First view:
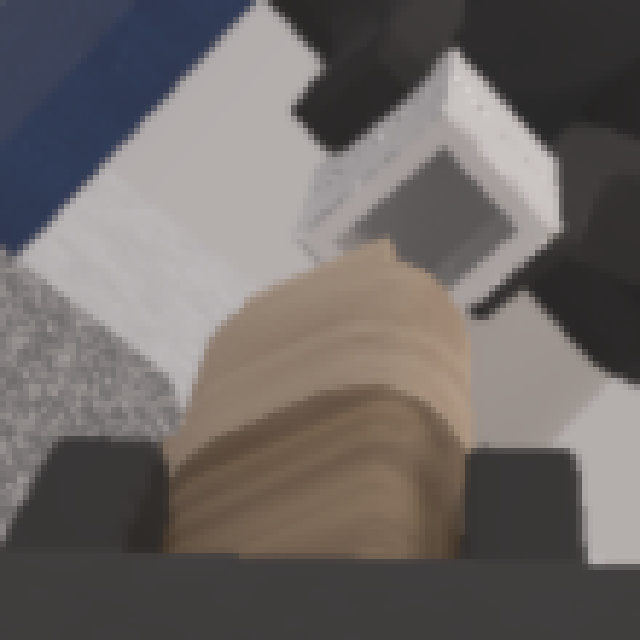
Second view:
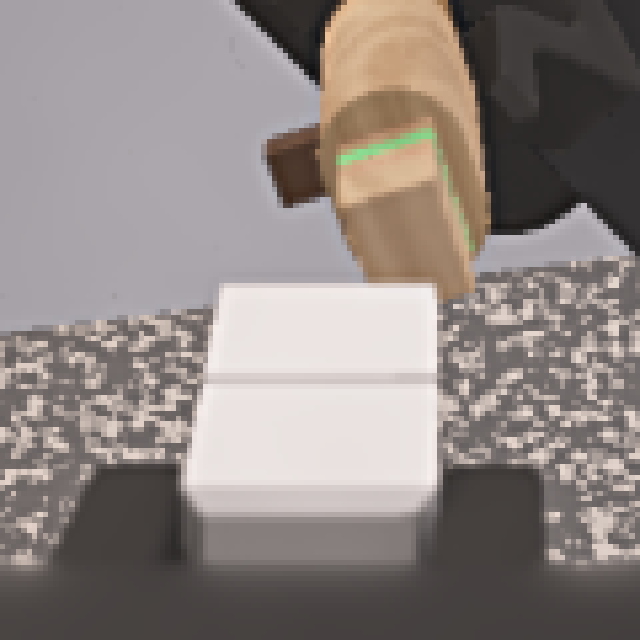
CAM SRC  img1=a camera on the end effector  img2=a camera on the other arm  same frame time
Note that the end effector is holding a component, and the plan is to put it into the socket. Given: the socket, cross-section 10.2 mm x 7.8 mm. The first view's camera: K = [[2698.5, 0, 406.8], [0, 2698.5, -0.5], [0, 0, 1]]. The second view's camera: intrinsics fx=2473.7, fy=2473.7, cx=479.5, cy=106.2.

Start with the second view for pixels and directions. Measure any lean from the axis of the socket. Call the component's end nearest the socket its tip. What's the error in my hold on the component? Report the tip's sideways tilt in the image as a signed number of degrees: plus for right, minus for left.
1.5°

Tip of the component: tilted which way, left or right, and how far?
1.5° to the right

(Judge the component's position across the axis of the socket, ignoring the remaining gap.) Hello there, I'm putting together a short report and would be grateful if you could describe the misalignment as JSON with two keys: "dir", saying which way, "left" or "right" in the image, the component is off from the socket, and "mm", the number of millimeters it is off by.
{"dir": "right", "mm": 4.1}

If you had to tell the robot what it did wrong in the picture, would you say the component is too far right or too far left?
I'd say it's too far right.

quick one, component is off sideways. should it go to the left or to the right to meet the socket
to the left

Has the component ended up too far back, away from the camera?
Yes

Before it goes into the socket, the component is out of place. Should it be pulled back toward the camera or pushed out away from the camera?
Pulled back

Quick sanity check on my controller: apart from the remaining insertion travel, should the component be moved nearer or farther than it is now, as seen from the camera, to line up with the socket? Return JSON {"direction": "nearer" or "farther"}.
{"direction": "nearer"}
